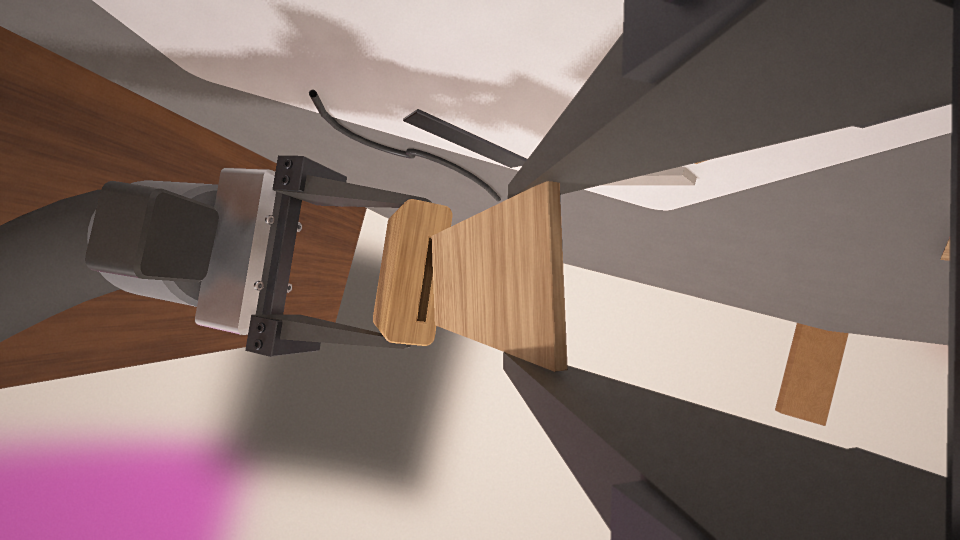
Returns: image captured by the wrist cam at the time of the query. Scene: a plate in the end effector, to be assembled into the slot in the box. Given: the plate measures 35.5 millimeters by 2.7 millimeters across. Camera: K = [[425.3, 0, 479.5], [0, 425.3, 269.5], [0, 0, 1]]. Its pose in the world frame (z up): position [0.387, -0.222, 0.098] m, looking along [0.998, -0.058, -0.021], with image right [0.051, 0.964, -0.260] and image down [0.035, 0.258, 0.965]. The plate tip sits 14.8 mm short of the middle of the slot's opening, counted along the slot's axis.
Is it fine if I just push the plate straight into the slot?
Not yet. Roll the plate 10 degrees clockwise, as seen from its rear end. Then push it straight in.

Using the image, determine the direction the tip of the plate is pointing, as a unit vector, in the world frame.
[0.93, -0.37, 0.10]

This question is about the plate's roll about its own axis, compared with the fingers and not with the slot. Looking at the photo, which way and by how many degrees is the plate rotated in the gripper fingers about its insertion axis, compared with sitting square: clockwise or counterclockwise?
counterclockwise, 4°

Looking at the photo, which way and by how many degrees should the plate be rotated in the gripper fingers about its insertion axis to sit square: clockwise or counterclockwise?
clockwise, 4°

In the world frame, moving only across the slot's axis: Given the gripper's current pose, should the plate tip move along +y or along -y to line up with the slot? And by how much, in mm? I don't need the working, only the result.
0.4 mm -y

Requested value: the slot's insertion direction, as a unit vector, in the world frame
[0.93, -0.37, 0.07]

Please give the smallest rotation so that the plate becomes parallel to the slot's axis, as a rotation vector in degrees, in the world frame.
[1, 2, 0]
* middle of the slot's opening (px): (427, 279)
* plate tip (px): (436, 280)
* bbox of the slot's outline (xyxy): [417, 236, 438, 322]
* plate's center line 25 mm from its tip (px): (453, 279)
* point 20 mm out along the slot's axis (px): (438, 280)
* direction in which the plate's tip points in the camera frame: [-0.33, 0.03, 0.94]
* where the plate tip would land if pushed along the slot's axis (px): (428, 279)
